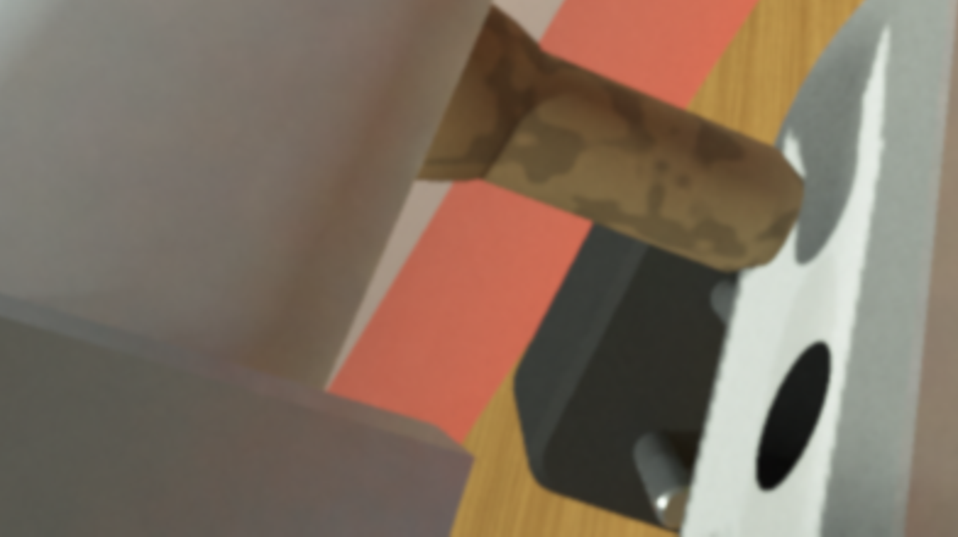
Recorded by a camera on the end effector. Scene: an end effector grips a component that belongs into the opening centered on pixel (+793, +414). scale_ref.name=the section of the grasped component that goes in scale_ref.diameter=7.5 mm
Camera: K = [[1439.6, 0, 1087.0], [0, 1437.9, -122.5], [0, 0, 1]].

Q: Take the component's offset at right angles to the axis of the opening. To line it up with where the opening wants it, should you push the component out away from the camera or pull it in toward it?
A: Pull in

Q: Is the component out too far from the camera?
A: Yes

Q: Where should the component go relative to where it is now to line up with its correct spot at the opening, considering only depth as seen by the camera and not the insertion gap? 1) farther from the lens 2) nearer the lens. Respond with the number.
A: 2

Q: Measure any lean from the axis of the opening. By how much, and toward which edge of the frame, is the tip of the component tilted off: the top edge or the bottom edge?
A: 2° toward the top edge

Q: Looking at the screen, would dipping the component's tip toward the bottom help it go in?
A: Yes

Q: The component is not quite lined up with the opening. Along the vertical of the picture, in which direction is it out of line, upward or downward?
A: Upward
